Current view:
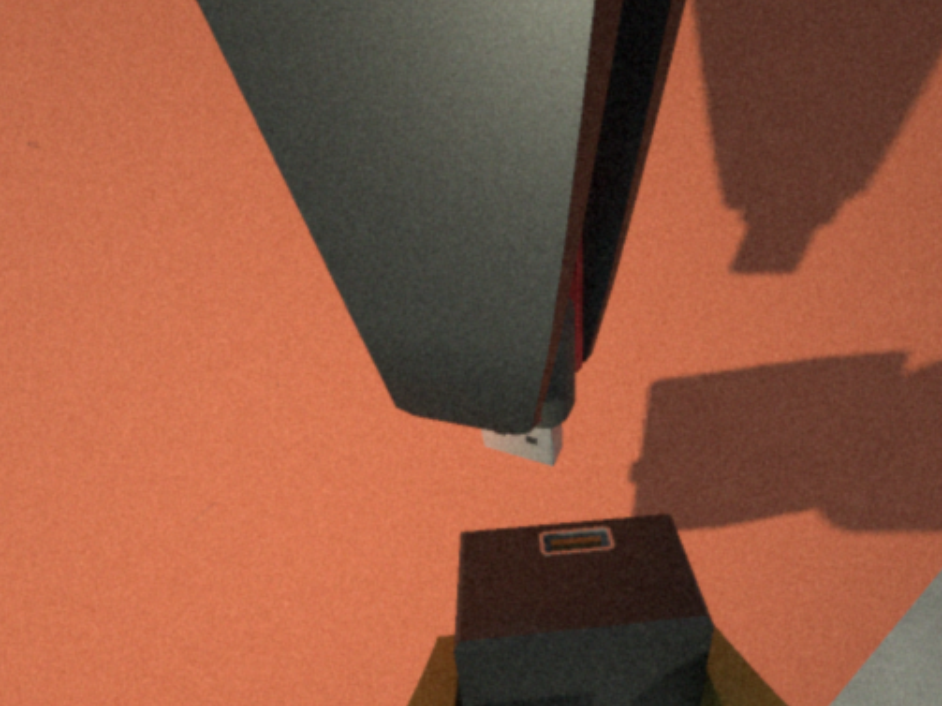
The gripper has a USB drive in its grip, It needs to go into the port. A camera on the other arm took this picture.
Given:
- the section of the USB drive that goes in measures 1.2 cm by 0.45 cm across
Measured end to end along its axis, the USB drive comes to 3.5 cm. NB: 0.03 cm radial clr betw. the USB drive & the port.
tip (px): (523, 446)
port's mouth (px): (576, 540)
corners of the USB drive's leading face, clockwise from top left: (495, 426), (563, 445), (553, 467), (484, 447)
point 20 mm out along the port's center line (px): (575, 454)
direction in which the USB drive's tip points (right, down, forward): [0.01, 0.60, 0.80]
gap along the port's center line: 25 mm
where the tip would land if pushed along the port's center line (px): (531, 561)
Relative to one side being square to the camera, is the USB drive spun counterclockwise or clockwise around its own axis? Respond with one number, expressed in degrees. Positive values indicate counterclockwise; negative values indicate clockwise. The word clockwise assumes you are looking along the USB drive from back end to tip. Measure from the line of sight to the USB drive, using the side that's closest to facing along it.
-29
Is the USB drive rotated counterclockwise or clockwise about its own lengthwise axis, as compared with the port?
clockwise
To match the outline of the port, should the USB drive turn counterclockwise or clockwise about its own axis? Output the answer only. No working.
counterclockwise
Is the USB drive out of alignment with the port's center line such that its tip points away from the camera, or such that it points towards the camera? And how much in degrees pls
away, 20°
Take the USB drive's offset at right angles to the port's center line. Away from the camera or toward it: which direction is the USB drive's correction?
Away from the camera.
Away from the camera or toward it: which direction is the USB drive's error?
Toward the camera.
